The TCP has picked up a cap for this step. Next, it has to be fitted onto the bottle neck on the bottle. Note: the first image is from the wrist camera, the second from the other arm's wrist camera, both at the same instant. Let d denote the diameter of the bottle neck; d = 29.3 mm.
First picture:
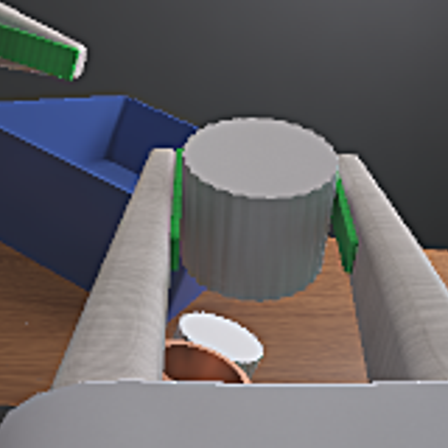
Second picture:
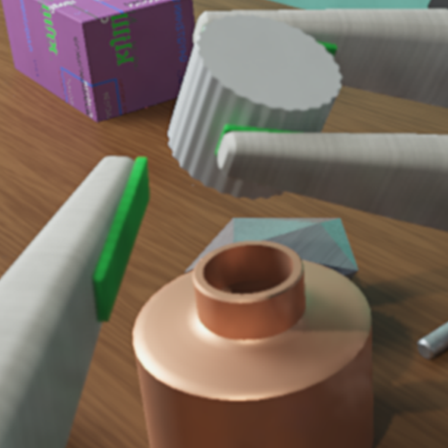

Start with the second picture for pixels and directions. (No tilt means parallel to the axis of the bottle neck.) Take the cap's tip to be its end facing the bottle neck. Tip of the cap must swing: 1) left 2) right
2

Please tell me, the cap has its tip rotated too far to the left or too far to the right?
Too far to the left.

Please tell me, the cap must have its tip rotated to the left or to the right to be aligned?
To the right.

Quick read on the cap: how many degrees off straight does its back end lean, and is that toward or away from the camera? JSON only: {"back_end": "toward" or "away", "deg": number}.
{"back_end": "toward", "deg": 17}

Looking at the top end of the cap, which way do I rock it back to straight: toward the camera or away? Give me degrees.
Away from the camera, 17°

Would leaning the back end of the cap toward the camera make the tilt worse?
Yes
